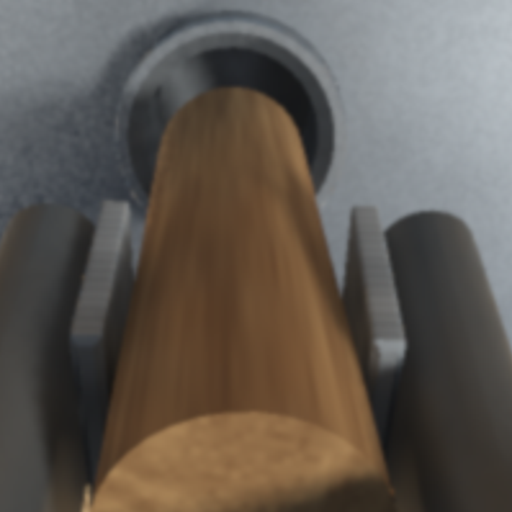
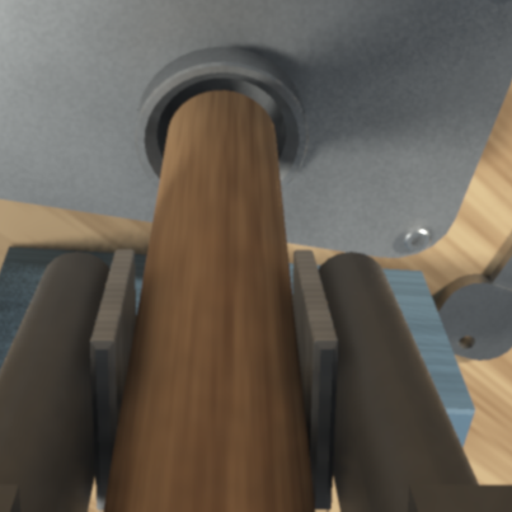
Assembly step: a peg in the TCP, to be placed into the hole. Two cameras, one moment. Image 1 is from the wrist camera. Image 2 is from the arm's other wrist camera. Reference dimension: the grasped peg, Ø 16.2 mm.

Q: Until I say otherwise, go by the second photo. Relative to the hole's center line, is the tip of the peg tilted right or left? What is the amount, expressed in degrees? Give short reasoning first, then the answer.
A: Tip at (221, 139)
50 mm back along its center line: (212, 417)
If it were straight, that would be at (233, 432)
The difference has a component of 19.9 px left
At about 11.33 px/mm, that's 19.9 / 11.33 = 1.8 mm
Its tail end leans asin(1.8 / 50) = 2° that way, so its tip points right
Answer: 2° right
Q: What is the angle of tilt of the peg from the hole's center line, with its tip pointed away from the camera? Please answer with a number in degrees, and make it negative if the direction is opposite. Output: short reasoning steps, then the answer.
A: Tip at (221, 139)
50 mm back along its center line: (212, 417)
If it were straight, that would be at (233, 432)
The difference has a component of 15.2 px closer to the camera
At about 7.93 px/mm, that's 15.2 / 7.93 = 1.9 mm
Its tail end leans asin(1.9 / 50) = 2° that way, so its tip points farther from the camera
Answer: 2
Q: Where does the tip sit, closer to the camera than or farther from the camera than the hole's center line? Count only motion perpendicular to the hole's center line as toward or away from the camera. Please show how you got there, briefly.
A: The second photo: tip at (221, 139), hole at (221, 141)
The first photo: tip at (230, 160), hole at (231, 141)
Let g be the gap along the axis, d the offset away from the second photo's camera, and s the offset to the right in the second photo
s ≈ 0.0 mm
In the second photo it looks -0.4 mm out along the axis: 0.52 g + 0.85 d = -0.4
In the first photo it looks 2.0 mm out along the axis: 0.24 g - 0.96 d + 0.12 s = 2.0
Solving: g = 1.9 mm, d = -1.6 mm
Answer: Closer
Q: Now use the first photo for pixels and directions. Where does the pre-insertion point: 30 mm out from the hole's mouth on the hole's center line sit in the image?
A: (221, 228)
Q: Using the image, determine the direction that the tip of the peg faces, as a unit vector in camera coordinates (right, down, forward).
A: [-0.01, -0.50, 0.86]
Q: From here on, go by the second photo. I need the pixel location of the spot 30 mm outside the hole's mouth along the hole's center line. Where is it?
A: (227, 276)
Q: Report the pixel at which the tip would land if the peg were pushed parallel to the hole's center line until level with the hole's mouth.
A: (221, 132)
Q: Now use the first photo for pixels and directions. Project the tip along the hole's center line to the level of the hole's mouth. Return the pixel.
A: (231, 155)
